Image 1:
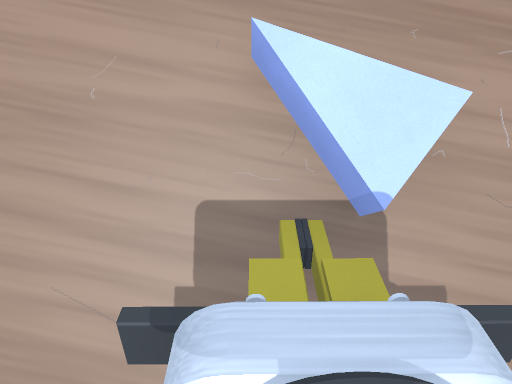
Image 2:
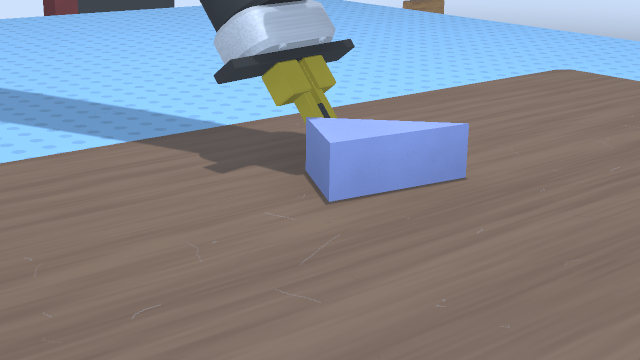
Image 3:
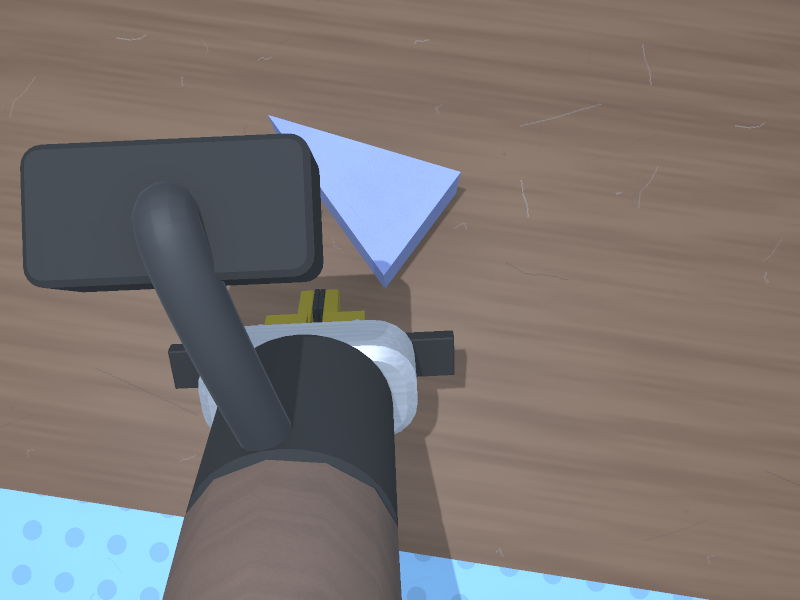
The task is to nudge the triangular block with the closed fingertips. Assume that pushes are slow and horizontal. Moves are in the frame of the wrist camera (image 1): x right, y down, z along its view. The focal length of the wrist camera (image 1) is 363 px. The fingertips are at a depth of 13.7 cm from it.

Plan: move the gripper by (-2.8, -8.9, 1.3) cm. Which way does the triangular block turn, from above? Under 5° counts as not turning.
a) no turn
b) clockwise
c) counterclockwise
a
